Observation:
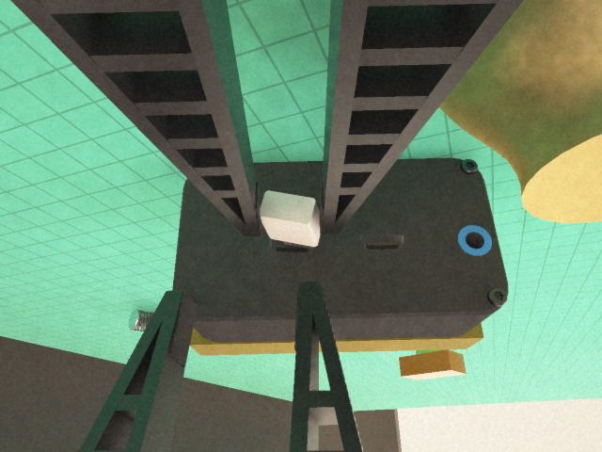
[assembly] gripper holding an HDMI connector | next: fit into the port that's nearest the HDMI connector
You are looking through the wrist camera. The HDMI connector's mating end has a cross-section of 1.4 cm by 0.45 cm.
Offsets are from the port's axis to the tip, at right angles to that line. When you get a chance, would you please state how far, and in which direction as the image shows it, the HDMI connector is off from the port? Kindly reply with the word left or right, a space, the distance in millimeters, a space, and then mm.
right 3.0 mm
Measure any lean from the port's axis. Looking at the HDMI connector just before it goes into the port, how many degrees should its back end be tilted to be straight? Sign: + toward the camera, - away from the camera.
-2°
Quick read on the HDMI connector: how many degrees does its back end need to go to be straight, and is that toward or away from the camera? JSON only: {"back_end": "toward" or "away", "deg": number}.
{"back_end": "away", "deg": 2}
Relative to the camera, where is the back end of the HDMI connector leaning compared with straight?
Toward the camera
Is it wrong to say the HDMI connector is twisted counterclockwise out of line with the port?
Yes
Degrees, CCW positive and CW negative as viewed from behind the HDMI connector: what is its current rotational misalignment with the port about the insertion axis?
-15°
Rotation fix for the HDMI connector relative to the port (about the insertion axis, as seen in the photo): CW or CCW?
CCW
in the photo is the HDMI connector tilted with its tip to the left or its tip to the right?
right
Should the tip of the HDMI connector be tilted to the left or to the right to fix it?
The tip should be tilted to the left.
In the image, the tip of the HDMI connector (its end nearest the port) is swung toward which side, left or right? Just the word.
right
